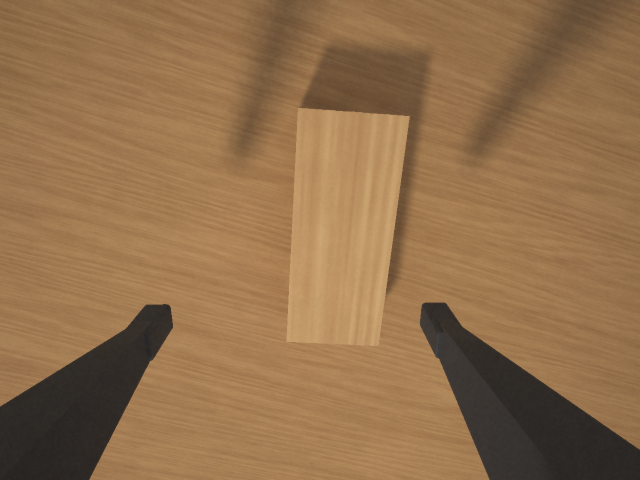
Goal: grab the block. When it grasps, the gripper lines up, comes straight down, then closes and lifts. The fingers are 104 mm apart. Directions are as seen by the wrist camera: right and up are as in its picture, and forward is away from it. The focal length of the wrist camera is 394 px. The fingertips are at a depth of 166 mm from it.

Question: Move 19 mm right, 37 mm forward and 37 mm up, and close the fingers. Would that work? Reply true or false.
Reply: true

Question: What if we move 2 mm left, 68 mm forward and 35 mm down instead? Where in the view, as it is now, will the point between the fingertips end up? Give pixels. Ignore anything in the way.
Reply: (300, 353)

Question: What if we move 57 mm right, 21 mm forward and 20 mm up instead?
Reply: (420, 265)

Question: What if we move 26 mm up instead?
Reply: (297, 253)

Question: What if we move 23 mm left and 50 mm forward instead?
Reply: (260, 298)

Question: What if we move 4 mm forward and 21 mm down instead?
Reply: (297, 361)
